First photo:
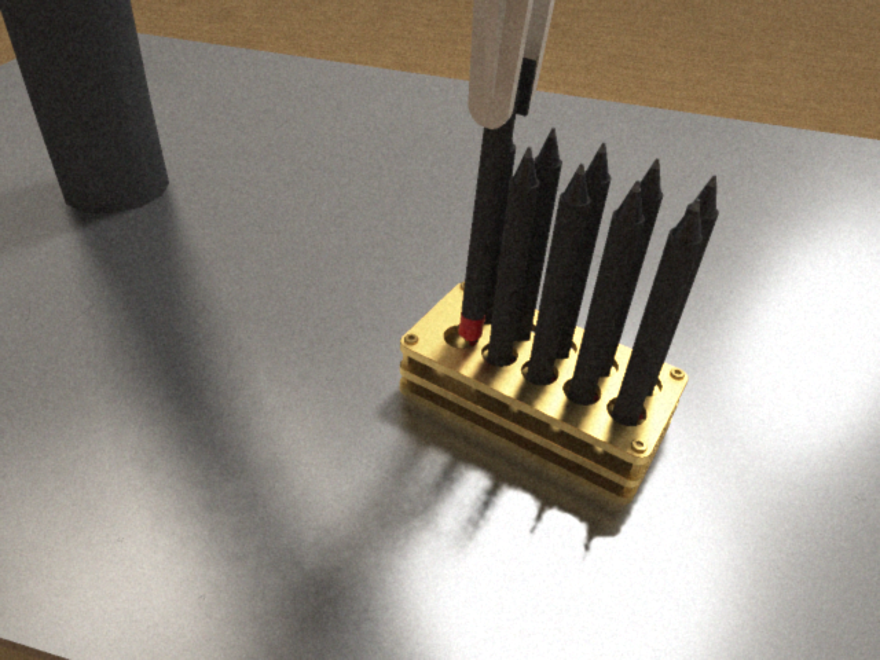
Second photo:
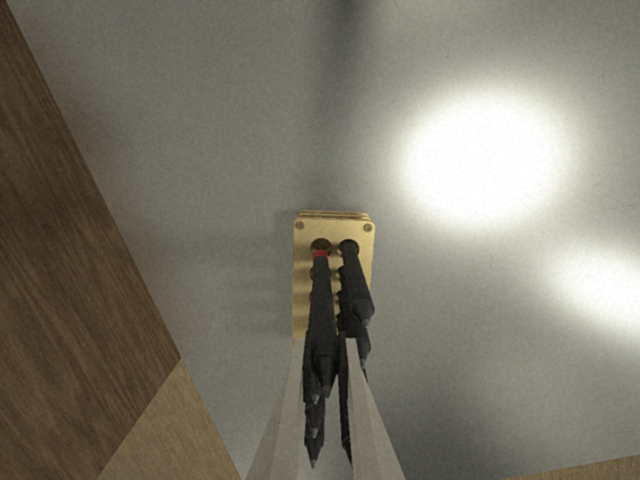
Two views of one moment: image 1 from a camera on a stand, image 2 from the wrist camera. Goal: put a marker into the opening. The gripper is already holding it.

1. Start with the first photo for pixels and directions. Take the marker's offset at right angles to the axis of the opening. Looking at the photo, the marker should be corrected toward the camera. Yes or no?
No
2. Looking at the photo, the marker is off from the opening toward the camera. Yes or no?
Yes
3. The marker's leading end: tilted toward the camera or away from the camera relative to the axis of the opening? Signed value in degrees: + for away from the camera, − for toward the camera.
-1
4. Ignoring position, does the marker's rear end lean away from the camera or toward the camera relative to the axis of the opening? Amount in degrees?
away, 1°
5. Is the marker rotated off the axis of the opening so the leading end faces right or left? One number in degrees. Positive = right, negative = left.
-2
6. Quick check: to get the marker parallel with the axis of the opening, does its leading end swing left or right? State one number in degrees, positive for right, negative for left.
2
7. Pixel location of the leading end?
(470,334)
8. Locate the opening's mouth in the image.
(461,336)
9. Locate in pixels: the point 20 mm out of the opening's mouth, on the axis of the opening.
(464,304)
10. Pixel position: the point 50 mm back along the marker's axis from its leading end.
(482,245)
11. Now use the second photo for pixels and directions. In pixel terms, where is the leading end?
(320,256)
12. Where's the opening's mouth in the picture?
(321,248)
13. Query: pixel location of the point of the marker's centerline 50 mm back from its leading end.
(321,285)
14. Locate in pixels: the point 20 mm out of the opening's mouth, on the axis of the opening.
(320,257)
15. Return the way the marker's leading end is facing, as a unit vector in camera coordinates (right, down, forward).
[-0.02, -0.29, 0.96]
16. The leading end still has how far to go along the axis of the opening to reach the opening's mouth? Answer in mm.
4.2 mm
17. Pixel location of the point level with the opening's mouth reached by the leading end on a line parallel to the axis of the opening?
(320,254)
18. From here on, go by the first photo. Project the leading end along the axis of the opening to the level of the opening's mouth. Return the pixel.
(469,340)
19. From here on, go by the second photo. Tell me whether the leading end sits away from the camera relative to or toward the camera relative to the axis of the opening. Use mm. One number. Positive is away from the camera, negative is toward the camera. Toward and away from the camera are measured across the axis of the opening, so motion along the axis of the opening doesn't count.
4.8
